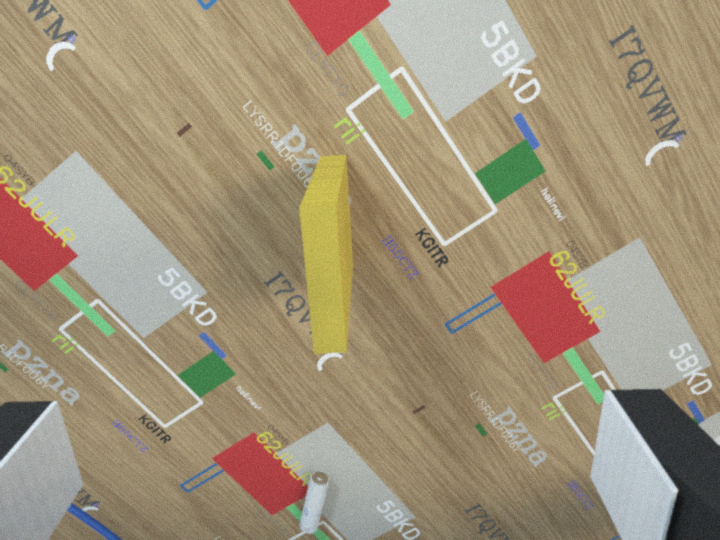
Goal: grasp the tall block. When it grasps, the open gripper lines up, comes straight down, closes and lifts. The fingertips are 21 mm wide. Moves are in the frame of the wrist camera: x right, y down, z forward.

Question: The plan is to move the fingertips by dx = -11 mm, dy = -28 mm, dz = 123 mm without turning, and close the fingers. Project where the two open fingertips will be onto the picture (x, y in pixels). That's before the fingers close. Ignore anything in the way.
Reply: (197, 286) and (445, 280)

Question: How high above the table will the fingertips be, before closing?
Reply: 107 mm

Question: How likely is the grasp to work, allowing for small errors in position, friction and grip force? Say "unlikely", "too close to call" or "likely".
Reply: unlikely
